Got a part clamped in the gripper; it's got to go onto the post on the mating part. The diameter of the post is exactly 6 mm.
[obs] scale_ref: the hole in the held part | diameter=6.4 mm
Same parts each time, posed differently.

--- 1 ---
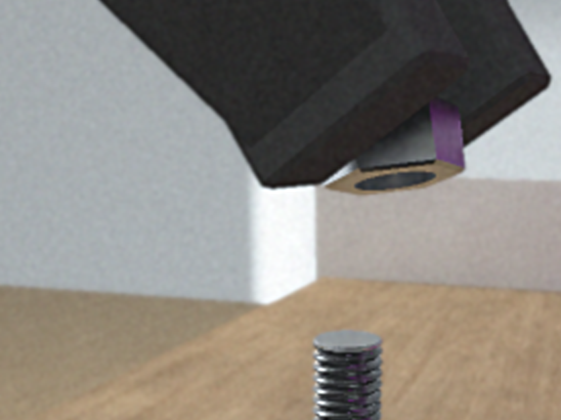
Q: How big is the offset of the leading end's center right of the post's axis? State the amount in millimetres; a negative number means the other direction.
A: 4

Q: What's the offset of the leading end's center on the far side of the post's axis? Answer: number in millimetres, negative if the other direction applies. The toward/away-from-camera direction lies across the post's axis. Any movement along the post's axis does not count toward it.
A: -2
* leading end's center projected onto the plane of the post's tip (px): [391, 345]
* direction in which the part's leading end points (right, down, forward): [0.13, 0.99, 0.01]

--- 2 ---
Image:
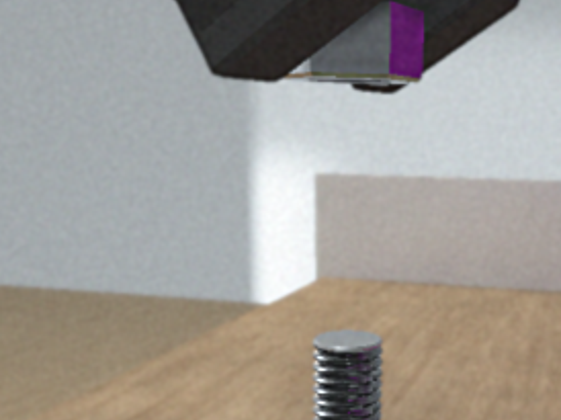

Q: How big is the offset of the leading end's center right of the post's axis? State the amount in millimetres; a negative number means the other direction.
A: 0

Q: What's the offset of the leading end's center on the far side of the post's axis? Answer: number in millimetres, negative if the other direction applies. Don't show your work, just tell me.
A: 0
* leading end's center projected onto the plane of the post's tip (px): [348, 338]
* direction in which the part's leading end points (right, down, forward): [-0.02, 0.97, 0.26]

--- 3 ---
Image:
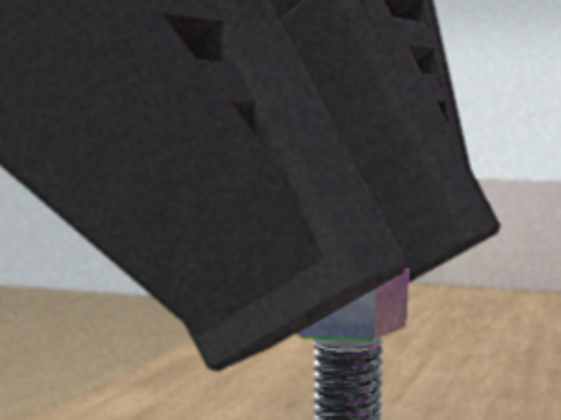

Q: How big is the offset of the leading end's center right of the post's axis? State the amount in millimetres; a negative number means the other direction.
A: -1

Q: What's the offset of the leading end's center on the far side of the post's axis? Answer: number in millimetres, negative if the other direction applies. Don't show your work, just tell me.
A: -2
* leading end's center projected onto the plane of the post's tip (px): [337, 343]
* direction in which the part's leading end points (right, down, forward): [-0.06, 0.97, 0.22]

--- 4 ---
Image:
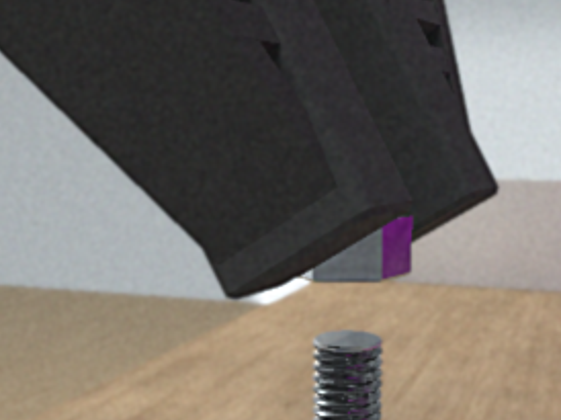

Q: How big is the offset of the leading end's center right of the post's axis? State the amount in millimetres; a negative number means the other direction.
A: 0

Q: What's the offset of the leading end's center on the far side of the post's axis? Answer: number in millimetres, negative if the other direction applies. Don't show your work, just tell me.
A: 4
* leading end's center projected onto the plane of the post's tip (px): [346, 326]
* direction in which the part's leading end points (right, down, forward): [-0.01, 0.98, 0.21]

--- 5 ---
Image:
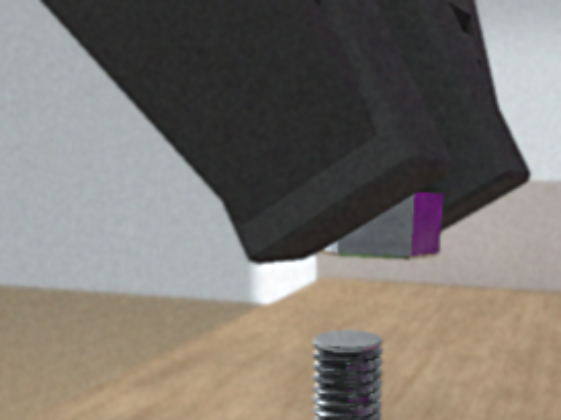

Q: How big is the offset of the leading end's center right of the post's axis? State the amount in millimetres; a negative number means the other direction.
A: 2

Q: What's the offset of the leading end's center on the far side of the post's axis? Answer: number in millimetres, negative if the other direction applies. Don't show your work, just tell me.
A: 1
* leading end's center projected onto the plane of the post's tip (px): [370, 336]
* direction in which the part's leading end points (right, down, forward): [-0.05, 0.98, 0.18]

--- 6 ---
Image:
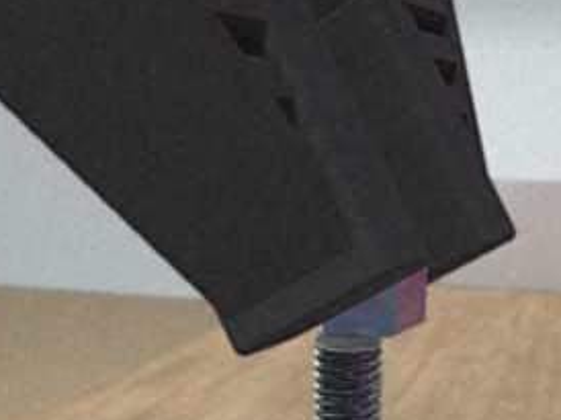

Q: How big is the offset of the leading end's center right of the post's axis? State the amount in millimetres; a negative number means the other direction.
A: 1

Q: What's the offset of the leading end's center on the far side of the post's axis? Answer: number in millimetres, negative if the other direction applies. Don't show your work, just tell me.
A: 1
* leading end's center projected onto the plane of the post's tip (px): [359, 335]
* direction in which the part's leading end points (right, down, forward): [-0.03, 0.97, 0.25]

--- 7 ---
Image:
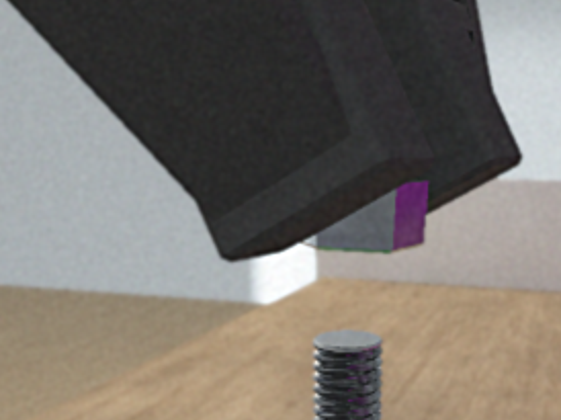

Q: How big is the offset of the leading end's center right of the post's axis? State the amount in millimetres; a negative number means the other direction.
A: 0

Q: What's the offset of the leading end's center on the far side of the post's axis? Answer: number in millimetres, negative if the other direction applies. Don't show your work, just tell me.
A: -1
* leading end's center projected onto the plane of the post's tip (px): [353, 342]
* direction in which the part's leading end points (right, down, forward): [-0.06, 0.96, 0.26]
